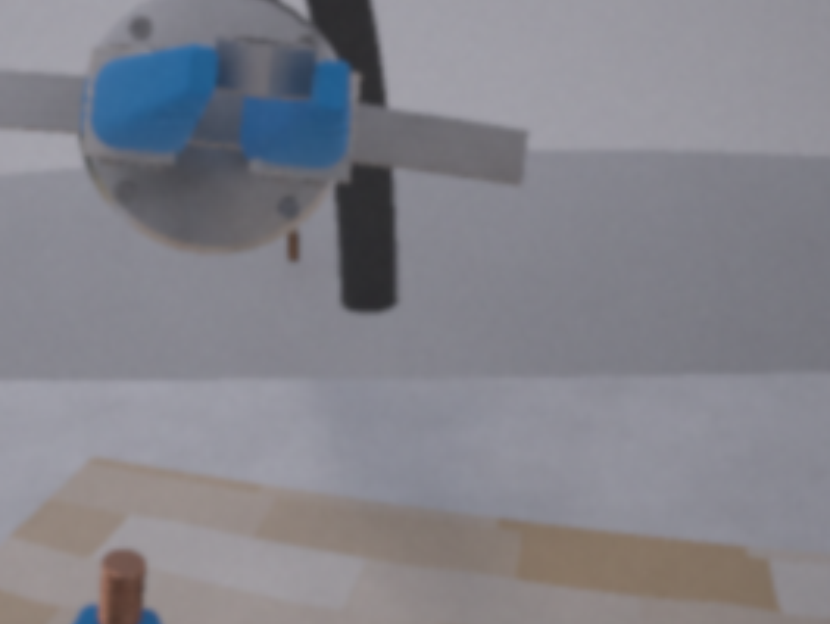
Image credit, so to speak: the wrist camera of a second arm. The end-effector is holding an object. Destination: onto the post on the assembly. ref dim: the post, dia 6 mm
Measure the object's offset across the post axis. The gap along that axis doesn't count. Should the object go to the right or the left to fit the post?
It should go to the left.
